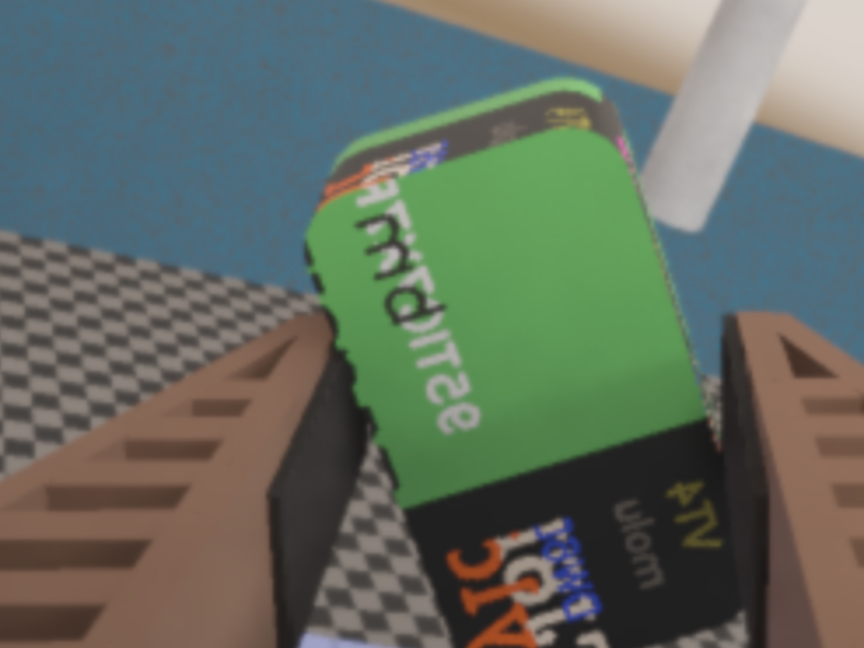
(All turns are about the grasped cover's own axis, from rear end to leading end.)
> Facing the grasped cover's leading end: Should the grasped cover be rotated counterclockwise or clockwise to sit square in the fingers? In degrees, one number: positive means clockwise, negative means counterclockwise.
-16
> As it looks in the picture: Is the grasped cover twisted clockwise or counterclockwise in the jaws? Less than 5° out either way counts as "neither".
counterclockwise
